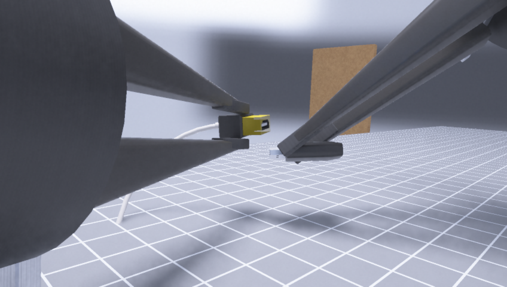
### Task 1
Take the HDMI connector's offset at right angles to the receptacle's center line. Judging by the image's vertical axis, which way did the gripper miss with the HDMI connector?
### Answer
Down
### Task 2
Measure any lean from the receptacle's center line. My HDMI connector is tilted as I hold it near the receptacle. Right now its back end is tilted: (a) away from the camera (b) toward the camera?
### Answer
a
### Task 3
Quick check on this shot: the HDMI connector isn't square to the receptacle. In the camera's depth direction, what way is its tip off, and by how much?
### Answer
Toward the camera, 16°
